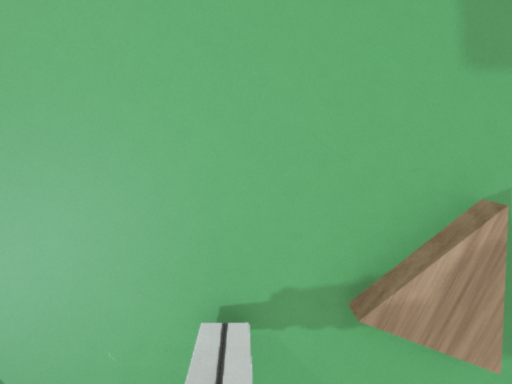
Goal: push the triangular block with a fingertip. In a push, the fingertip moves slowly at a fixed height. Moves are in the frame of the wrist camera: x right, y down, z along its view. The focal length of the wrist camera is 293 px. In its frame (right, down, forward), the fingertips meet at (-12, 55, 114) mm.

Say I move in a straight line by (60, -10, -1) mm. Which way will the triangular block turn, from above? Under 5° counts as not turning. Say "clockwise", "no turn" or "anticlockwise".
no turn
